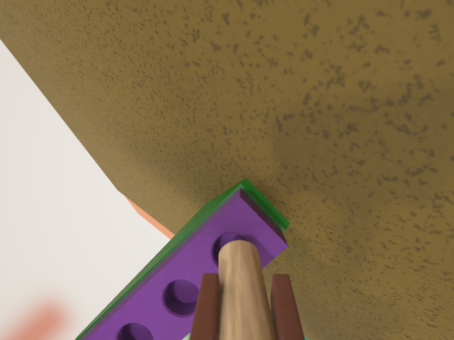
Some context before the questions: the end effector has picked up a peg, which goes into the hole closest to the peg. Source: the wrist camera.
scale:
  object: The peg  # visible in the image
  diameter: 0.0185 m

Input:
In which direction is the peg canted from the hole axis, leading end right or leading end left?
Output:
Left

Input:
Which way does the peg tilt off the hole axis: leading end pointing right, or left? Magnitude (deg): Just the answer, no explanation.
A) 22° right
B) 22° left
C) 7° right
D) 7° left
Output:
D

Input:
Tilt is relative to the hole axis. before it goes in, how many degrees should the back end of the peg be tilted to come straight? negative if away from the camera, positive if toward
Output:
+18°

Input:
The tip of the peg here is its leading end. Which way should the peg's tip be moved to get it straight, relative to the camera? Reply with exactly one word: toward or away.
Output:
away

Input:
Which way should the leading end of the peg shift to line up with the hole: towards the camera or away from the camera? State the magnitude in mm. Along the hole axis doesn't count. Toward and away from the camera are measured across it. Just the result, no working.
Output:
Away, 1.7 mm

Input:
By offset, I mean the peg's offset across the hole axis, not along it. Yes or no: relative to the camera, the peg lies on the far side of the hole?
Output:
No
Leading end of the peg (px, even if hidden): (238, 254)
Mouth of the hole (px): (232, 252)
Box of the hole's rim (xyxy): [212, 233, 251, 271]
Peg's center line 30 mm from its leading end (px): (244, 313)
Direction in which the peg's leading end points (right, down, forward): [-0.04, -0.41, 0.91]
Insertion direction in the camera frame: [0.06, -0.11, 0.99]
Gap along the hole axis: 5.2 mm
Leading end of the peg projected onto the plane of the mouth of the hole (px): (238, 249)
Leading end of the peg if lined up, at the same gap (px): (231, 257)
